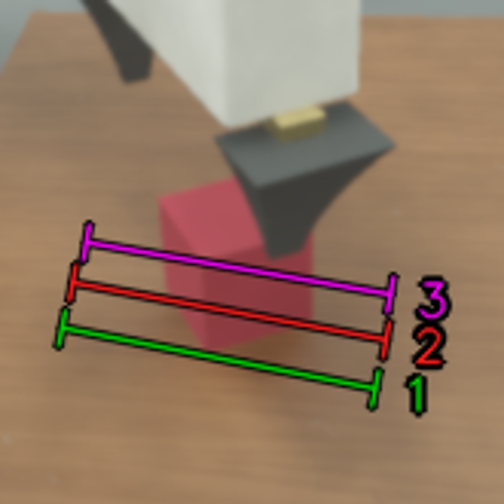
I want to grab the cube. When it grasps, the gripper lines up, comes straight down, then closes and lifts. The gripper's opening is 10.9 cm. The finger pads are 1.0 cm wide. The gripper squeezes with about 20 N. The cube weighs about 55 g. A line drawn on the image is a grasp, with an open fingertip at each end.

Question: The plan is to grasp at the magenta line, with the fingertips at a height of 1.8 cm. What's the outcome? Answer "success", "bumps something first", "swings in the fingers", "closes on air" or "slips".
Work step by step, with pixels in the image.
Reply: Open fingertips: (86, 242) and (390, 294)
Way in: clear.
The fingers overlap it by 2.2 cm from their tips.
Width at the pads: 5.4 cm
Once gripped, the pads press on it head-on.
Weight: about 55 g
Center of mass: (235, 260), 0.2 cm horizontally from the middle of where it's gripped
The pads can hold that.
Answer: success
